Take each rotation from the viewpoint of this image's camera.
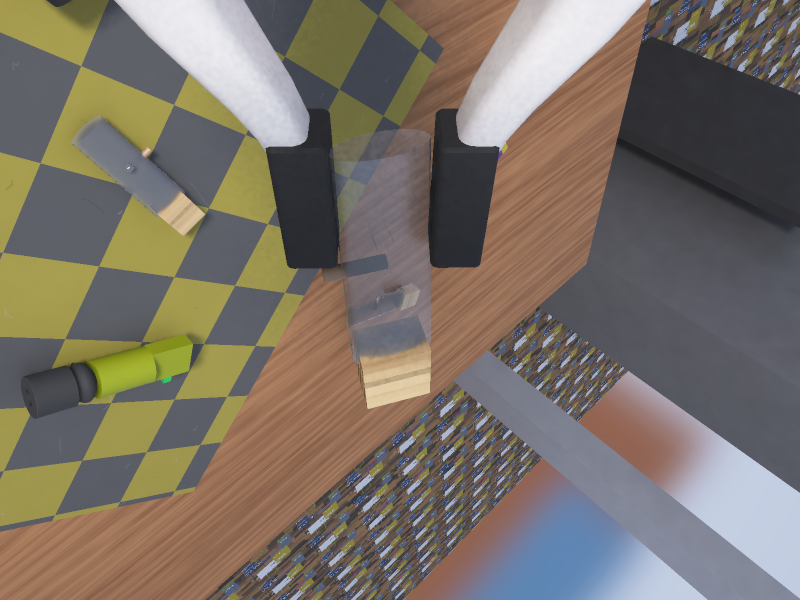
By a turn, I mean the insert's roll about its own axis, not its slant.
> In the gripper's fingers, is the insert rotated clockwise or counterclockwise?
Counterclockwise
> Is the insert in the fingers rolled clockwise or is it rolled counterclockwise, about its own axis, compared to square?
Counterclockwise
